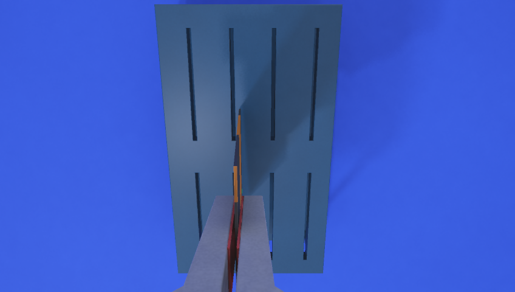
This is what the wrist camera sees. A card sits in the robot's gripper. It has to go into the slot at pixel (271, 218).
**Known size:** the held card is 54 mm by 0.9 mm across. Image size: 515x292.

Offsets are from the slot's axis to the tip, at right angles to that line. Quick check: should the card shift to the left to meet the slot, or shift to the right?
It should shift to the right.

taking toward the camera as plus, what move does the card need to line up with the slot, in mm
-36 mm

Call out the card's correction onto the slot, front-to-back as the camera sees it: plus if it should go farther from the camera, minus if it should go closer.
+36 mm

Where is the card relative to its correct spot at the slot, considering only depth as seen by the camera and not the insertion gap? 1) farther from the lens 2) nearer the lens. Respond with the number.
2

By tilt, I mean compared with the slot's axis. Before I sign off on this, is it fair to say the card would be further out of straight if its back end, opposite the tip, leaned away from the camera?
No

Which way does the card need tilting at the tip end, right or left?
Right
